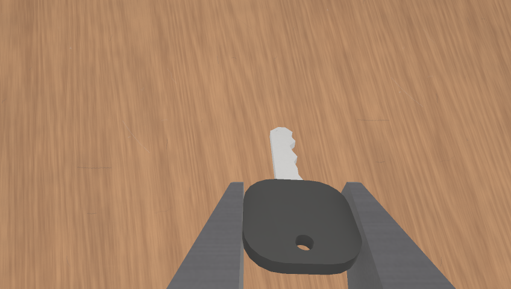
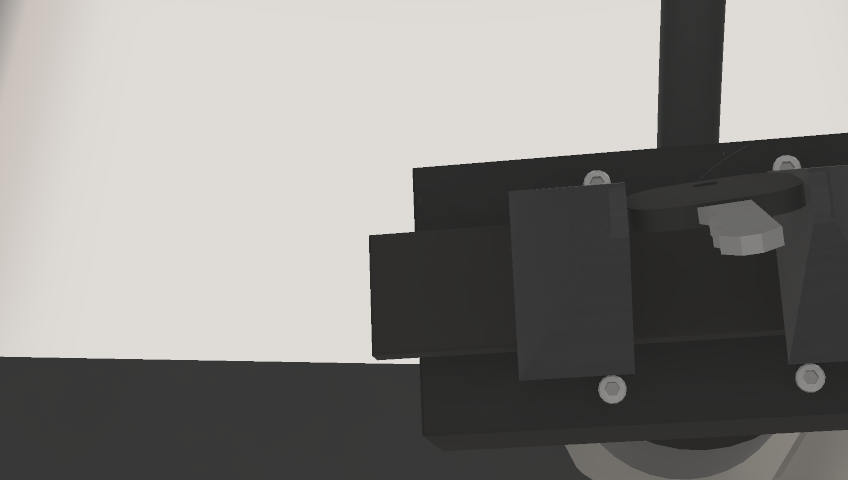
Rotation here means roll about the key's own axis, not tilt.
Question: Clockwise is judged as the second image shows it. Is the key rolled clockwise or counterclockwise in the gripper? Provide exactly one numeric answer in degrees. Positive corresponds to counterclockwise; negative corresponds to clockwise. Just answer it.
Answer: 4
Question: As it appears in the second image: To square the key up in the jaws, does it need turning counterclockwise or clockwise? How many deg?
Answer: Clockwise, 4°
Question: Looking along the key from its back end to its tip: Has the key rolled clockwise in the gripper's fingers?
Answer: Yes
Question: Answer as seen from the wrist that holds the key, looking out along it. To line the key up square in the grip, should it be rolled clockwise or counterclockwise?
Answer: Counterclockwise
